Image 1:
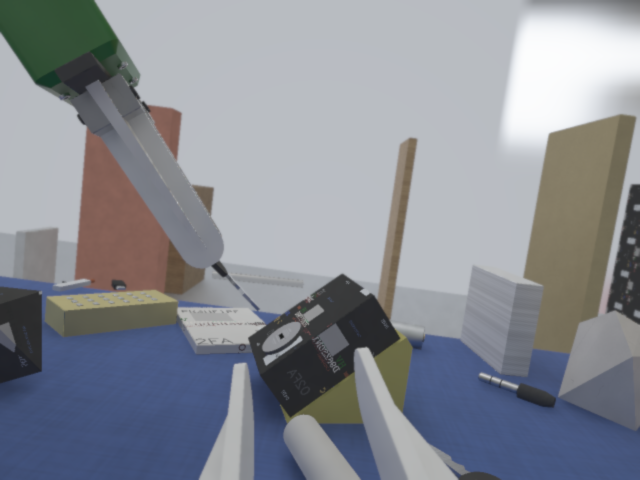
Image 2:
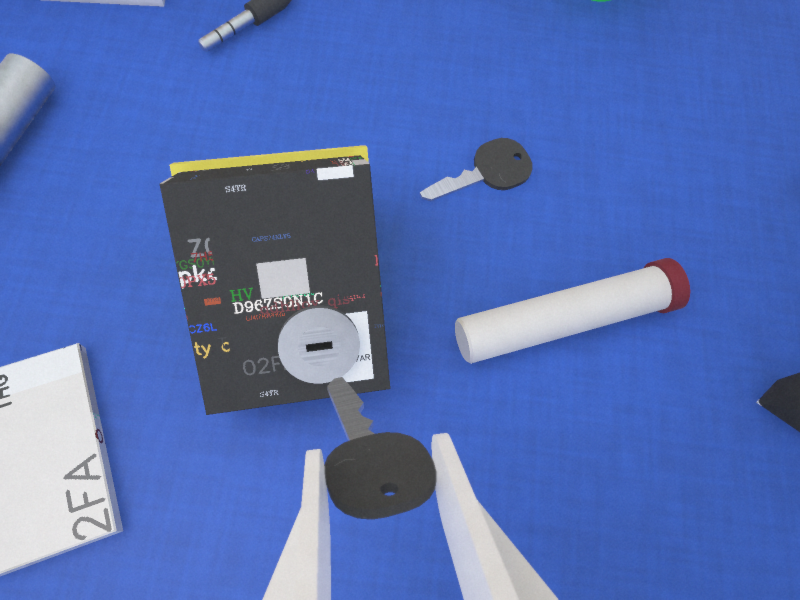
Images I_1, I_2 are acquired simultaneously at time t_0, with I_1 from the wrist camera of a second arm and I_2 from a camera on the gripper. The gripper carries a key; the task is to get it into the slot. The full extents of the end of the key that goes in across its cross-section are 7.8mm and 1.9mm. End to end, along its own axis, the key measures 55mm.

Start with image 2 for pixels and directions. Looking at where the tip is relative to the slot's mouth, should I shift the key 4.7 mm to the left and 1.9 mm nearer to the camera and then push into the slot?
Not yet. Swing the key's rear end 9 degrees to the left and 7 degrees nearer to the camera, pivoting on its tip. Then make that move, and guide it straight in.

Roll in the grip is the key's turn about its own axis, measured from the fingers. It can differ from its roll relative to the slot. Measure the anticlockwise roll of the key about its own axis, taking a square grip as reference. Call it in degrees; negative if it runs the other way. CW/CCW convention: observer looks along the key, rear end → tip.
-1
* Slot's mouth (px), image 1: (281, 336)
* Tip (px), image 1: (258, 309)
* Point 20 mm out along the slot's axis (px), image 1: (263, 309)
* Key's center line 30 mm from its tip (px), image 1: (224, 272)
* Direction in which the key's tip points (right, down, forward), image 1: [0.56, 0.72, 0.41]
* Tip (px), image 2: (338, 380)
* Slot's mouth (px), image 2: (319, 346)
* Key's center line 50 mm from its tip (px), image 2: (390, 494)
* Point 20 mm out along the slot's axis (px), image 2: (321, 372)
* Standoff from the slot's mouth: 23.1 mm
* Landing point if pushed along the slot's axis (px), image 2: (334, 350)
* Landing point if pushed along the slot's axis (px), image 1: (280, 340)

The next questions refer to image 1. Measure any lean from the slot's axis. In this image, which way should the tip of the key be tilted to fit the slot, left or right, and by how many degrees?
Left, 7 degrees

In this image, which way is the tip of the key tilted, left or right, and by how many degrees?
Right, 7 degrees
